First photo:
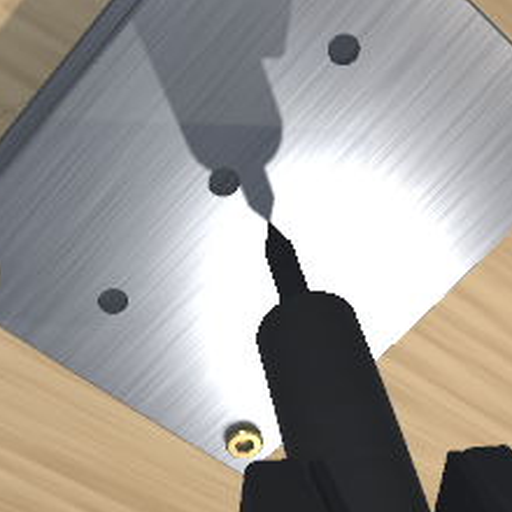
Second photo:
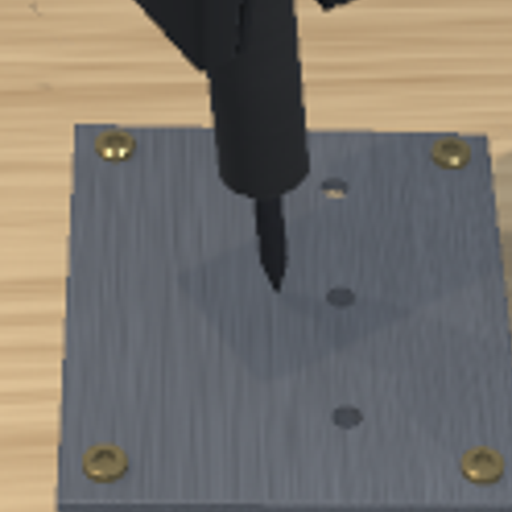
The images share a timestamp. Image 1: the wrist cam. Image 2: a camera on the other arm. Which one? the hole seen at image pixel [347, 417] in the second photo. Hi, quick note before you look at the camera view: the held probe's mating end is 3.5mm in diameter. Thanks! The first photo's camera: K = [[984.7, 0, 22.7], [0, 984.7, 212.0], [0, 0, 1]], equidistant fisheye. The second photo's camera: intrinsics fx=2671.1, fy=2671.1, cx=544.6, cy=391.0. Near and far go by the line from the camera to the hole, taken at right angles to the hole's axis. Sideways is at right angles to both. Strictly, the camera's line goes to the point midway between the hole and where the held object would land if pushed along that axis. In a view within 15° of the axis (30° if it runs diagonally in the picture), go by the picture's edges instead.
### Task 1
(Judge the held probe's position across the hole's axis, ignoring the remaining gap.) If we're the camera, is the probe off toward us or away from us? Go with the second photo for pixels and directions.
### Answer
away from us

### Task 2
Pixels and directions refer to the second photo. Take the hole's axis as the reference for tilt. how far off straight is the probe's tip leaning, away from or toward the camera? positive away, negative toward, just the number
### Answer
-2°

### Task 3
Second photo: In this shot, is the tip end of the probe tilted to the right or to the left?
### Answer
It's tilted to the right.

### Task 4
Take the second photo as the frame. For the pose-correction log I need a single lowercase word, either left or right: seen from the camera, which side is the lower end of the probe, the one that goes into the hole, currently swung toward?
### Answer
right

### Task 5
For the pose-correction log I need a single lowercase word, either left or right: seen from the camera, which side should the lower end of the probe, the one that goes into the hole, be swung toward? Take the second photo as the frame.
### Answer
left

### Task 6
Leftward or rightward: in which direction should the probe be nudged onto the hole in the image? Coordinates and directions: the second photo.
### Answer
Rightward

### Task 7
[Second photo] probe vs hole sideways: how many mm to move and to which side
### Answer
9.6 mm, right
